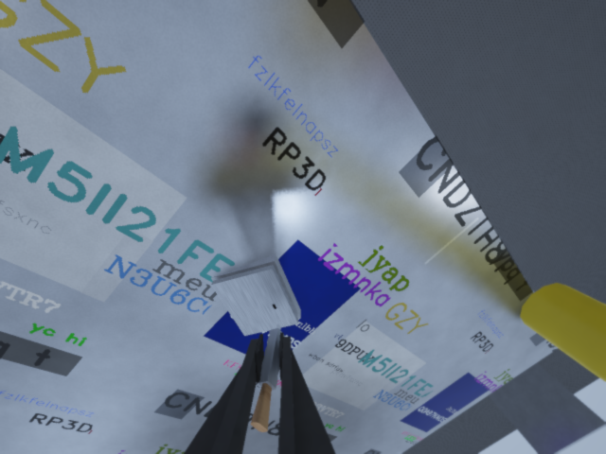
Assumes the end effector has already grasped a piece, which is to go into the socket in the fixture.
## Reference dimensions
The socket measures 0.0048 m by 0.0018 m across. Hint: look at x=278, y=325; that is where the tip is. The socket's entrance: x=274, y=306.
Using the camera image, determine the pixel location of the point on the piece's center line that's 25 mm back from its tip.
x=271, y=365
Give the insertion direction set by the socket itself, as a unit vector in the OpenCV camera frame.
[-0.01, -0.46, 0.89]
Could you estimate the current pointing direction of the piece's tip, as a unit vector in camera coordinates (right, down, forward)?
[0.07, -0.48, 0.87]
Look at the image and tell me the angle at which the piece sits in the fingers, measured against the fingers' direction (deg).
29
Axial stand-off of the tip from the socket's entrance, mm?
12.9 mm
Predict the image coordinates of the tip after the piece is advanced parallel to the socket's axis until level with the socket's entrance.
x=280, y=309
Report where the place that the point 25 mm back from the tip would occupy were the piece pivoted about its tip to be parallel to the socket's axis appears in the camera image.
x=274, y=364
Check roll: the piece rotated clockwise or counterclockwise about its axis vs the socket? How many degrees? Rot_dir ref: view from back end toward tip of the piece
Unclear from this view: probably between 4° clockwise and 48° counterclockwise. I'd look again from closer, or from another side.
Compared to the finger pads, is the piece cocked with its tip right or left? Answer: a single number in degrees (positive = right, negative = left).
+9
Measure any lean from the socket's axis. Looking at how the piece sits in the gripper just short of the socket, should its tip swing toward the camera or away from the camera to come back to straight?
Its tip should swing 2° away from the camera.
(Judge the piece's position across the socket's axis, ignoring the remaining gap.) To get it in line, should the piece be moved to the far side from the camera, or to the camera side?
To the camera side, 2.7 mm.
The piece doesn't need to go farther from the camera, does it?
No, it doesn't.
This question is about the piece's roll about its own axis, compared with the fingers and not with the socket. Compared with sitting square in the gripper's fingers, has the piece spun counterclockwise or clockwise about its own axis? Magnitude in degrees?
Unclear from this view: probably between 16° clockwise and 36° counterclockwise. A closer look or another angle would help.
